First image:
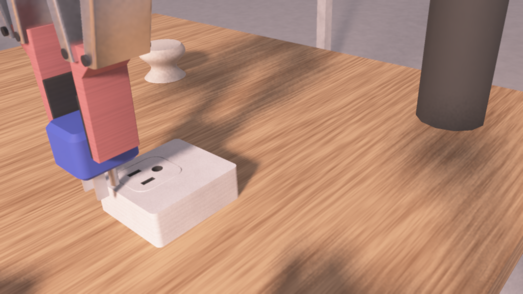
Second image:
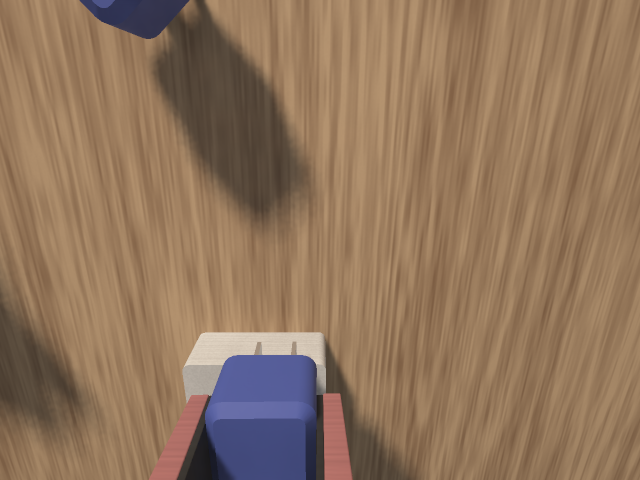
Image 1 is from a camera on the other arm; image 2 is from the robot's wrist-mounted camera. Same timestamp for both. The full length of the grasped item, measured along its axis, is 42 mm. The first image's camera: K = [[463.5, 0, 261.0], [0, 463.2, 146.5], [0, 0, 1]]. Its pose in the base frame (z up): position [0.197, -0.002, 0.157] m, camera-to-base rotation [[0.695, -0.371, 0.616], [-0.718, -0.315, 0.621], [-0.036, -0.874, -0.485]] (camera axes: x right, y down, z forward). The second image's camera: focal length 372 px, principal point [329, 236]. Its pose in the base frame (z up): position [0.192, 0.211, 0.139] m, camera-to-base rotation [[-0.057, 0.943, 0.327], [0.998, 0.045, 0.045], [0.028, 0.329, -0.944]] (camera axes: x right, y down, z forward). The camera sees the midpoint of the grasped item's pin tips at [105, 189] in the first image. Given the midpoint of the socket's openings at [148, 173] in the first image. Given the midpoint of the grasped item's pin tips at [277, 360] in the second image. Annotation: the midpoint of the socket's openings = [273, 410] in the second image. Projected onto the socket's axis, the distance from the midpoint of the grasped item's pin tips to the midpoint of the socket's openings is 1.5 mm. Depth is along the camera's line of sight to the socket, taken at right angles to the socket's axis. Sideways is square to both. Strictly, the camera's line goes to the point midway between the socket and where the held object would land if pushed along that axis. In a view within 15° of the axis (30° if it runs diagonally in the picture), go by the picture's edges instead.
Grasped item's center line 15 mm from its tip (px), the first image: [99, 164]
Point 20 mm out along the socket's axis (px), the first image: [142, 141]
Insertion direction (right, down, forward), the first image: [0.04, 0.87, 0.49]
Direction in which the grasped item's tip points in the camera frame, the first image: [0.03, 0.87, 0.49]
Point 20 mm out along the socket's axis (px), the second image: [267, 455]
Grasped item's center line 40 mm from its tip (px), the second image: [262, 454]
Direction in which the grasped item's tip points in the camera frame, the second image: [-0.02, -0.33, 0.94]
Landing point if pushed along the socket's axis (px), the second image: [278, 357]
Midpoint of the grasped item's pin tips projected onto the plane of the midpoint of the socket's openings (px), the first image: [106, 191]
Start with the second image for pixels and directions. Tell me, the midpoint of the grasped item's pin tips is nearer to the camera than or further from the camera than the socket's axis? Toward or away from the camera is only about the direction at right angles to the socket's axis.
Nearer
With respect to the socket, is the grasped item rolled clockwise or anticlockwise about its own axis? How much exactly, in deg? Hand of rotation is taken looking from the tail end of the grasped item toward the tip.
0°
